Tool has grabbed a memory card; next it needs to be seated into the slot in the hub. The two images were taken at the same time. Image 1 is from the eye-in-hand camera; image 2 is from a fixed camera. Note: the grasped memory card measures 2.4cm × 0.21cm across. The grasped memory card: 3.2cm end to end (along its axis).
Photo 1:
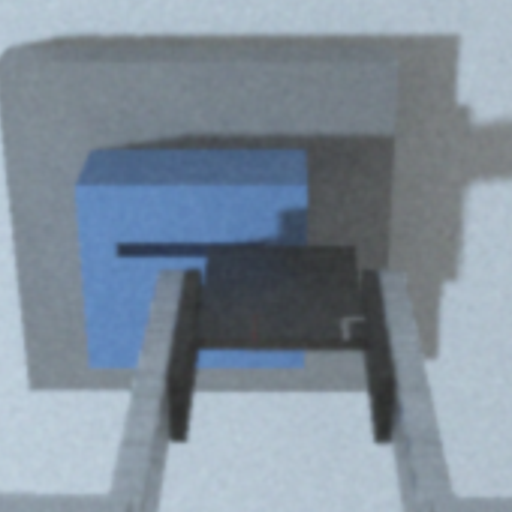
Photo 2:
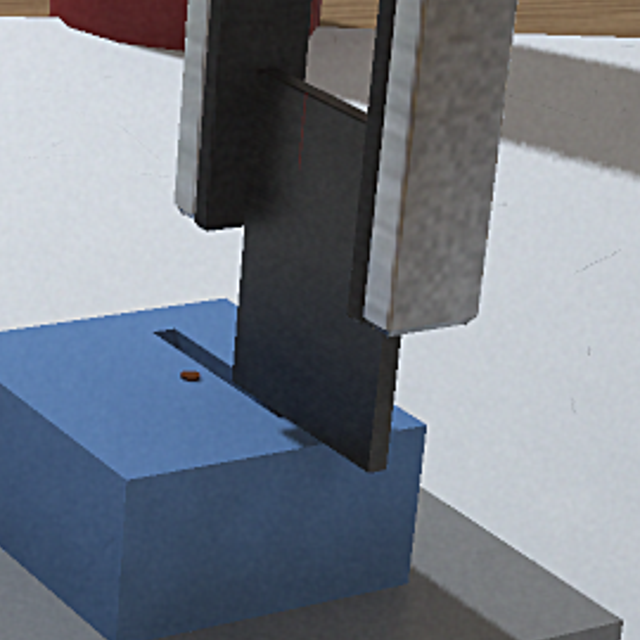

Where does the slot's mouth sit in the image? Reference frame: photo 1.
(190, 250)
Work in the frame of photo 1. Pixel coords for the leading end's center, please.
(281, 251)
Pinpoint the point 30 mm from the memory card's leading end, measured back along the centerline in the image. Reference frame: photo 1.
(280, 338)
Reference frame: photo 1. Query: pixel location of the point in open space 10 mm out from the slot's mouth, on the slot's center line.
(185, 276)
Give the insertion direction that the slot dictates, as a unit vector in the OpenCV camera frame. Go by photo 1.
[0.02, -0.45, 0.90]
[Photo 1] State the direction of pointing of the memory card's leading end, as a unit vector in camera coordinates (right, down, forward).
[0.02, -0.45, 0.90]
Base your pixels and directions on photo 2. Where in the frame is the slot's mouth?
(225, 372)
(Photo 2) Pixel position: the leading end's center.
(306, 425)
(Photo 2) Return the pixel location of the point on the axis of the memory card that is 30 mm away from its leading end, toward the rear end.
(335, 123)
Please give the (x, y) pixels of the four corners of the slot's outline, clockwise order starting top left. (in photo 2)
(152, 332), (174, 328), (304, 414), (280, 418)
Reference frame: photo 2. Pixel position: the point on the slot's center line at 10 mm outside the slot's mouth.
(233, 278)
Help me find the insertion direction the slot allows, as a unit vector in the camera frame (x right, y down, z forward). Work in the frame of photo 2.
[-0.06, 0.89, 0.45]
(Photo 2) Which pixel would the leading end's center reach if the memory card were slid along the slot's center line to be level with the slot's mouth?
(306, 426)
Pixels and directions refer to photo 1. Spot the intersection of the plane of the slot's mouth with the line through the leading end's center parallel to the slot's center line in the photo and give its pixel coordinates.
(281, 250)
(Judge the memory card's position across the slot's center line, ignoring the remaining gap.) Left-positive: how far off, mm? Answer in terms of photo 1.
-14.9 mm
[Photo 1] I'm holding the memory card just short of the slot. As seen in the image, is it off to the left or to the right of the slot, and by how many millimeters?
To the right, 14.9 mm
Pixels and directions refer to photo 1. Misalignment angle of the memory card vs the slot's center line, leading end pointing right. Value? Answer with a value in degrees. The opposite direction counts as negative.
0
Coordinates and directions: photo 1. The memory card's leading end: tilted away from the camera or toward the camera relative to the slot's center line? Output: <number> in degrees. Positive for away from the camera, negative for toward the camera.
0
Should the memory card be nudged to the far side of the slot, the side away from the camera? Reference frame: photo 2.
Yes
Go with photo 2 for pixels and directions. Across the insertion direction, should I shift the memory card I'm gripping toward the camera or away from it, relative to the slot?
I should shift it away from the camera.
